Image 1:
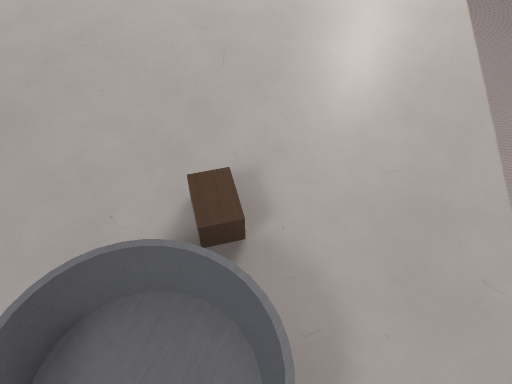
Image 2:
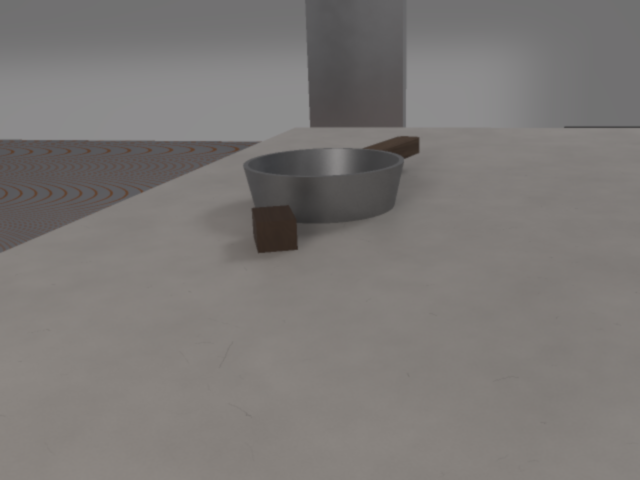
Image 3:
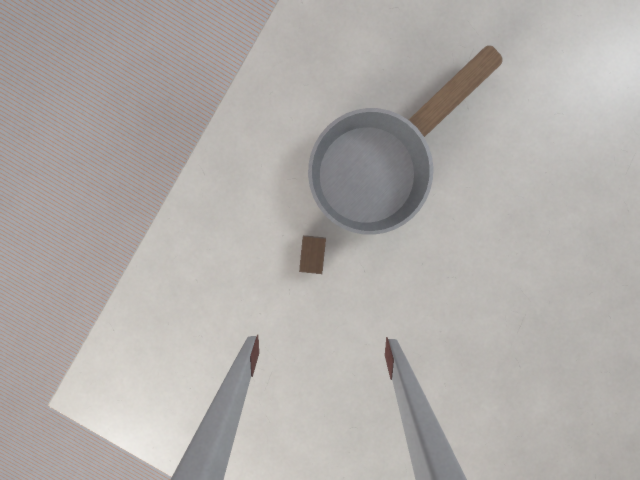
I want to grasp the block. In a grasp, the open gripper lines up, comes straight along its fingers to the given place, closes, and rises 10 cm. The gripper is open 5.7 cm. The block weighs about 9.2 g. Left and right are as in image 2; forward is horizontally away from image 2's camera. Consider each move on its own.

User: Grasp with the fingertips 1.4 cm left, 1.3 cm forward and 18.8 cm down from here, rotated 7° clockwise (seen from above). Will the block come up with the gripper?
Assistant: Yes

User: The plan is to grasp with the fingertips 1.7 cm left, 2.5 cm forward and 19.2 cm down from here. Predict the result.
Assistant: It's held firmly, and lifts cleanly.

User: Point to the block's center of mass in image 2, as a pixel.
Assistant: [273, 228]

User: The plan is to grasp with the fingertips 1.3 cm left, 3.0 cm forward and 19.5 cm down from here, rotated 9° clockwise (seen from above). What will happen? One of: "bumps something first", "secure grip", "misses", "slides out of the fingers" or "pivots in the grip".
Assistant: secure grip

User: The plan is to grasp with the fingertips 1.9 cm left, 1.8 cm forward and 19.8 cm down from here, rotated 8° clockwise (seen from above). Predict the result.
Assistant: It's held firmly, and lifts cleanly.

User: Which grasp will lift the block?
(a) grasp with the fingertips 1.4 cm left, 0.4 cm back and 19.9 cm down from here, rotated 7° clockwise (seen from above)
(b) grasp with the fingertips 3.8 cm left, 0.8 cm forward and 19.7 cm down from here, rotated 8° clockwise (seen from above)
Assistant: (a)
